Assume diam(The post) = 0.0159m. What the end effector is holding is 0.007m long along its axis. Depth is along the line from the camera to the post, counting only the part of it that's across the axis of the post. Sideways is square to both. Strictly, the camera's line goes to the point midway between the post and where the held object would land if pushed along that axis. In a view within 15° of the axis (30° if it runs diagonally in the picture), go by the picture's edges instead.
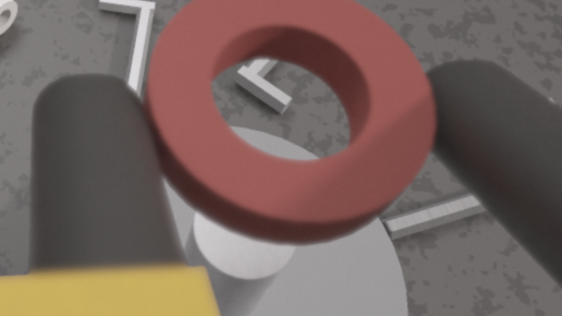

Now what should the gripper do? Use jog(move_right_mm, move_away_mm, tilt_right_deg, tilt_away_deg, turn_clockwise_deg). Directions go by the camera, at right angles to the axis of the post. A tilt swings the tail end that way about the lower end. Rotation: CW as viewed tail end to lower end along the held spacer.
jog(2.5, 2.5, -2, -1, 0)

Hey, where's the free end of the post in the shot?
(245, 229)

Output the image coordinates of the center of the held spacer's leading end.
(274, 120)

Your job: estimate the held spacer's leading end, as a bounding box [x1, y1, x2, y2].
[142, 15, 407, 246]

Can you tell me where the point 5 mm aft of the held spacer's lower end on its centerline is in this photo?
(286, 97)

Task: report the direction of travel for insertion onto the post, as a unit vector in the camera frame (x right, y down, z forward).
[0.00, 0.49, 0.87]

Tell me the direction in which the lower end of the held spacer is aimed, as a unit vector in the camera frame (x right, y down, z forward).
[-0.04, 0.49, 0.87]

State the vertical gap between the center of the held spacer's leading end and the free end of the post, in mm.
35.2 mm

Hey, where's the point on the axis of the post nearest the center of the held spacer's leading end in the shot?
(303, 112)
